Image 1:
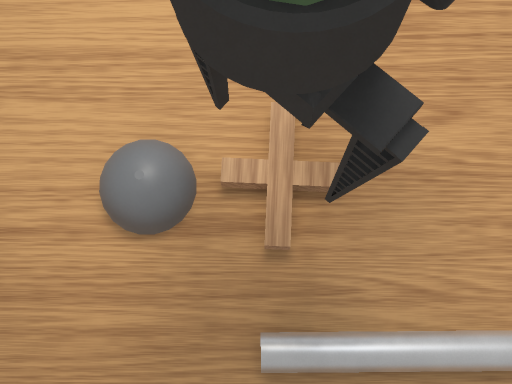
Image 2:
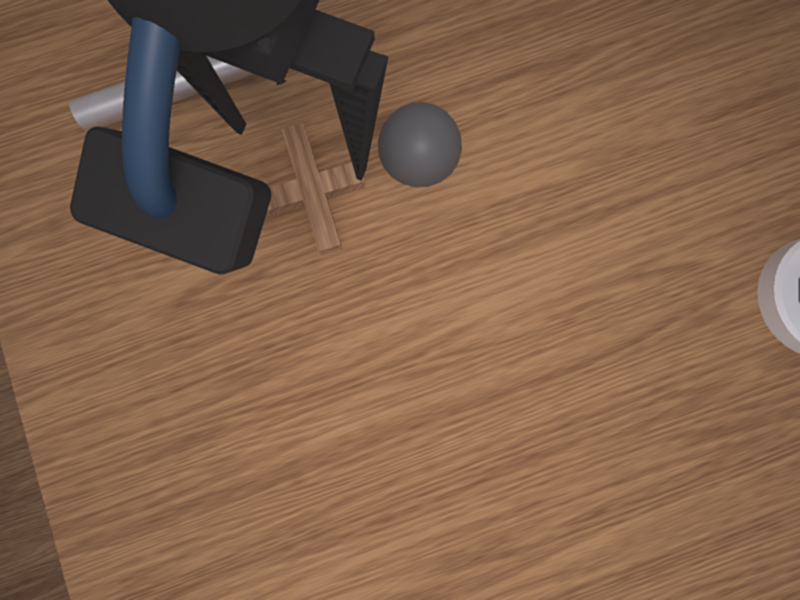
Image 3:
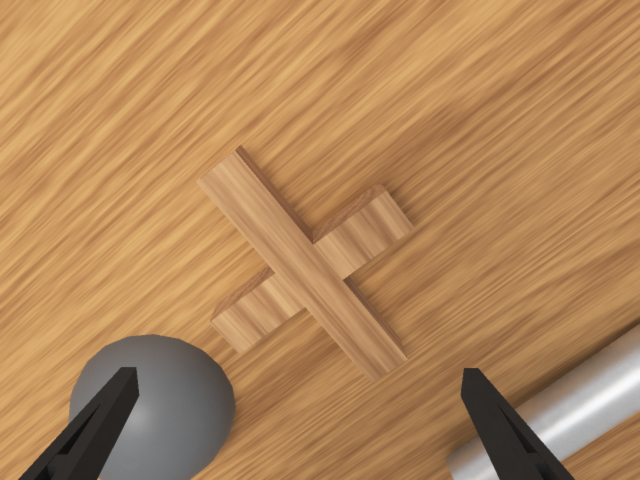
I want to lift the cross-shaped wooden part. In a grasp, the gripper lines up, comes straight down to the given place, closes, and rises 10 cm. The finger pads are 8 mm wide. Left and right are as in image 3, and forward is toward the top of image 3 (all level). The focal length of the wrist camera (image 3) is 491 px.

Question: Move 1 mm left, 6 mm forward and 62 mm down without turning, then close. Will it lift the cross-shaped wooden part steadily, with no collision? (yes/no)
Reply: yes

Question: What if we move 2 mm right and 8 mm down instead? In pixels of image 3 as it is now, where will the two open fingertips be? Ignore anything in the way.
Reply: (155, 362) and (460, 363)

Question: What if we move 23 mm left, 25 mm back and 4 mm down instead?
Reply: (64, 458) and (363, 457)
